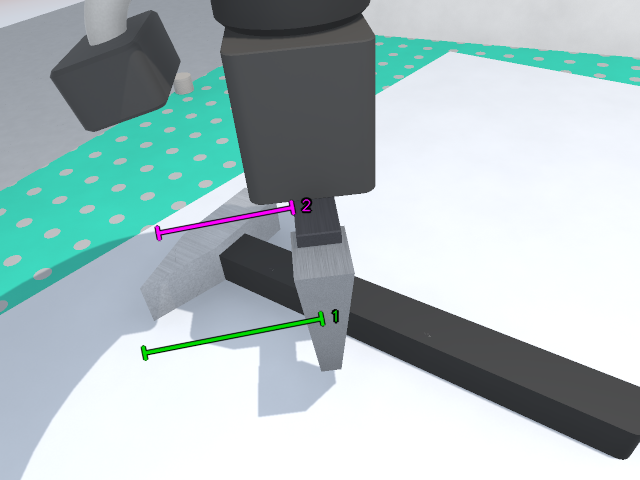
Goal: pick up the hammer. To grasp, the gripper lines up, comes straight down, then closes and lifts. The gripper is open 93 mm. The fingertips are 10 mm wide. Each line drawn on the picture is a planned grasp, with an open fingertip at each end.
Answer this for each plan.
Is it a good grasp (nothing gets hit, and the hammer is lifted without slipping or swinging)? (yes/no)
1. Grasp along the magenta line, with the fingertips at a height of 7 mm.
no
